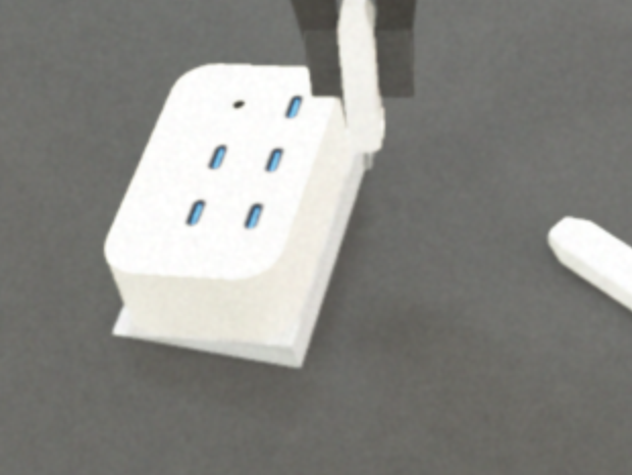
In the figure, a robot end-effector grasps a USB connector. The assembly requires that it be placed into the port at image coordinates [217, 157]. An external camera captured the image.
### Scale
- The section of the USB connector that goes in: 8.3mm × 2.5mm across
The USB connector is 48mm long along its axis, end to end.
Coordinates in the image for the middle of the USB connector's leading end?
(368, 159)

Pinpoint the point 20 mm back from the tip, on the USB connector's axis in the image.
(362, 95)

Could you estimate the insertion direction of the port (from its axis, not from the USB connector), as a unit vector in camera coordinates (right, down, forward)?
[0.13, 0.72, 0.68]

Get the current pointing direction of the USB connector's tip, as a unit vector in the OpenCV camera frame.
[0.04, 0.80, 0.60]

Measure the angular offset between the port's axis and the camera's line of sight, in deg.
47.8°

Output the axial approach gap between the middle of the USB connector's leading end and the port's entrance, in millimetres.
0.6 mm

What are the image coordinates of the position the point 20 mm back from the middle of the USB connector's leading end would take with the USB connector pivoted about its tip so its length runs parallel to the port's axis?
(355, 102)

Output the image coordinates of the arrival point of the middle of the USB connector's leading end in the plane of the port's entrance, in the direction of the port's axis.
(368, 161)

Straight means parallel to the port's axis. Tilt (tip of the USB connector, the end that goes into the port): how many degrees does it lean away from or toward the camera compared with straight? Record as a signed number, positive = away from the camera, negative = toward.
-5.1°

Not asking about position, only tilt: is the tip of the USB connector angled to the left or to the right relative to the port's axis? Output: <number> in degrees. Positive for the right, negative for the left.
-6.5

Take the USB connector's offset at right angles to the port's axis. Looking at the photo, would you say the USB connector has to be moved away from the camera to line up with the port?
Yes

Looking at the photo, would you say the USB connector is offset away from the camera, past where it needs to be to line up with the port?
No

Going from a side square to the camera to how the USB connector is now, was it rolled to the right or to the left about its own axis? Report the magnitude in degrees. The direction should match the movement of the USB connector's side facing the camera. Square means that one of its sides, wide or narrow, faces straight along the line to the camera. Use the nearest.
Left, 7.5°

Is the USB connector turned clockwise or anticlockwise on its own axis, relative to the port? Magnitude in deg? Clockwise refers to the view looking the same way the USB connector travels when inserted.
Anticlockwise, 9.4°

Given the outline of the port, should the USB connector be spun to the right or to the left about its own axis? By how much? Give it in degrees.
Left, 9.4°
